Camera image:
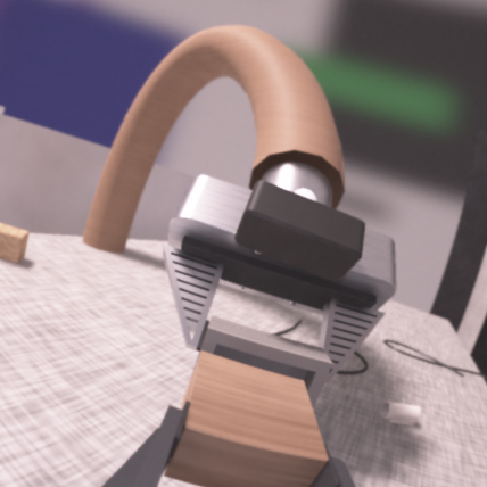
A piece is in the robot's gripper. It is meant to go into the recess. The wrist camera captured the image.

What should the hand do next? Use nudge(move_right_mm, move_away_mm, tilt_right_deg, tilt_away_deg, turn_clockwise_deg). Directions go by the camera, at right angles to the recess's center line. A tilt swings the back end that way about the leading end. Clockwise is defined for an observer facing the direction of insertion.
nudge(6.6, 0.4, 0, -7, -2)

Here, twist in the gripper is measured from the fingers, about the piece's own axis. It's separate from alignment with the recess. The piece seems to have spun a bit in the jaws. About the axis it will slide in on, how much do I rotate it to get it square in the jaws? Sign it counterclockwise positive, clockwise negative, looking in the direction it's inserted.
-2°

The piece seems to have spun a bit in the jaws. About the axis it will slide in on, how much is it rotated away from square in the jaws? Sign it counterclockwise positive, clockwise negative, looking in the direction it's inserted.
2°

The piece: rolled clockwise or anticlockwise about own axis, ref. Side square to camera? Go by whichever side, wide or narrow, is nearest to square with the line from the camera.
clockwise
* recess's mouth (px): (257, 383)
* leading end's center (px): (243, 389)
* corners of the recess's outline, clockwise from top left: (216, 343), (316, 371), (296, 418), (199, 391)
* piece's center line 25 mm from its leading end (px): (244, 422)
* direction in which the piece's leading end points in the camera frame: [0.04, -0.09, 1.00]
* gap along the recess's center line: 6.1 mm
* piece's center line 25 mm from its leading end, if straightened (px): (243, 416)
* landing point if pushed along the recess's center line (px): (243, 383)
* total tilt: 7°
